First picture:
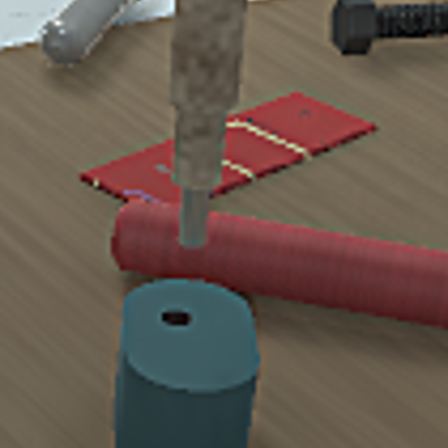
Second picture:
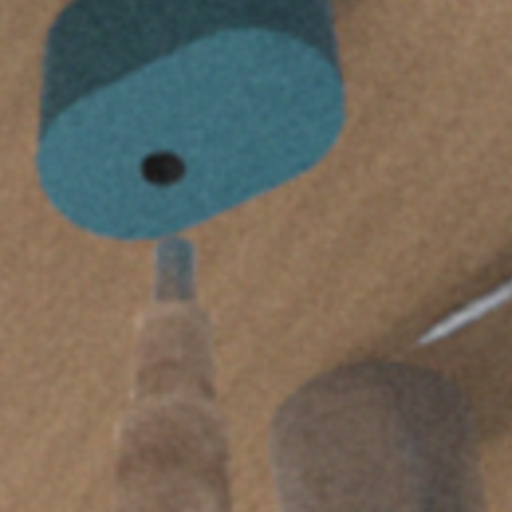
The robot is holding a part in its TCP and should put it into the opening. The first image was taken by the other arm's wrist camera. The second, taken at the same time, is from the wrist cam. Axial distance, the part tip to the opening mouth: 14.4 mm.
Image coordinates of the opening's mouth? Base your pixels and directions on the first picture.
(177, 318)
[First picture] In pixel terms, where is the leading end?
(191, 241)
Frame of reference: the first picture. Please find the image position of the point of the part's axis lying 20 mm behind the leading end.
(201, 117)
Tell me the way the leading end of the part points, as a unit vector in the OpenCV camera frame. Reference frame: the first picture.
[-0.01, 0.85, 0.53]
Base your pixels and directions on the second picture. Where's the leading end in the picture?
(175, 251)
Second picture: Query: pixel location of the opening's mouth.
(162, 169)
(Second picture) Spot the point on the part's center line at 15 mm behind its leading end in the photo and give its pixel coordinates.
(173, 367)
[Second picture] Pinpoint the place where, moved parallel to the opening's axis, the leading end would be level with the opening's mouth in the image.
(172, 157)
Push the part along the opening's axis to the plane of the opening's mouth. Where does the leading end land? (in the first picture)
(182, 323)
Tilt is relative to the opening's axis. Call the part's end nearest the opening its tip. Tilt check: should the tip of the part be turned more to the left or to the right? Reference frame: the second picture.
left
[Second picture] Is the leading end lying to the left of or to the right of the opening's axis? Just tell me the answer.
Right
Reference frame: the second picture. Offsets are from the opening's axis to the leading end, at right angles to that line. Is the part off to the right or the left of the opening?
It's off to the right.
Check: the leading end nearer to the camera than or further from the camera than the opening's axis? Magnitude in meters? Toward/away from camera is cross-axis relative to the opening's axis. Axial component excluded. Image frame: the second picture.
0.0015 m nearer
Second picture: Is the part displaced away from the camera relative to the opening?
No
